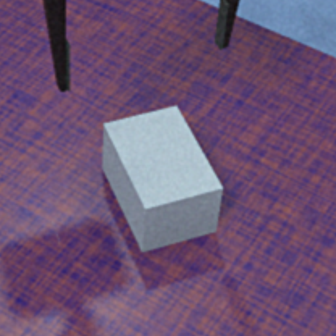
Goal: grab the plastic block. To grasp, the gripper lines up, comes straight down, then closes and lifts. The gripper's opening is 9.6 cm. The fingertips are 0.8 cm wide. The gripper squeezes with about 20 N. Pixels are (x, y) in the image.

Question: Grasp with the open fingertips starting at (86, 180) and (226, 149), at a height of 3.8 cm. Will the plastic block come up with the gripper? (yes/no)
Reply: yes
